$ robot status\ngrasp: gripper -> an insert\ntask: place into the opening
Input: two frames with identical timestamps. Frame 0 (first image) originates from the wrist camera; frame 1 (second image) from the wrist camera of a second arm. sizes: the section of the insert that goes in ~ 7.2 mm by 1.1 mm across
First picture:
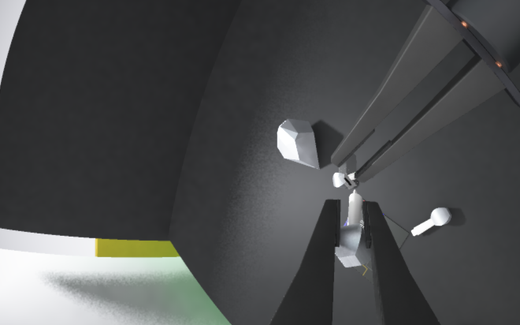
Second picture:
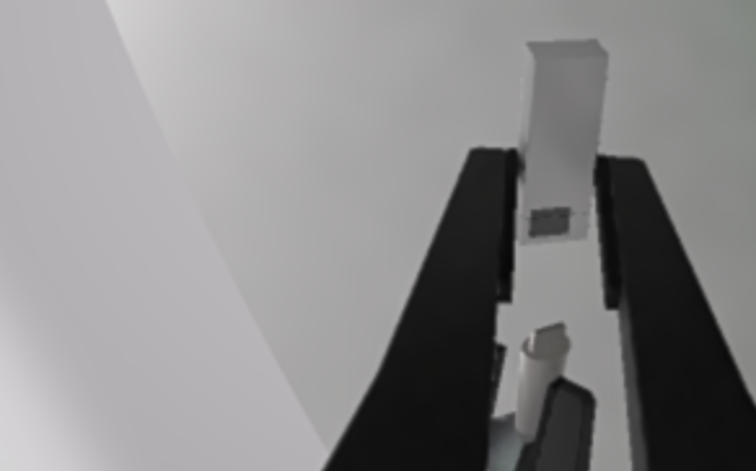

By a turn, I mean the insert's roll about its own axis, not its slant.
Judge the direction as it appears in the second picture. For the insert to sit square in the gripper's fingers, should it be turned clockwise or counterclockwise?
counterclockwise

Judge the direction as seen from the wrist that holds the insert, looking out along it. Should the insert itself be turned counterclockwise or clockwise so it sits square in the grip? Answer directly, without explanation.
clockwise

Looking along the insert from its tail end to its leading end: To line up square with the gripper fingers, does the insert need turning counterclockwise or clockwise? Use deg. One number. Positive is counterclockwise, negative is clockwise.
-26
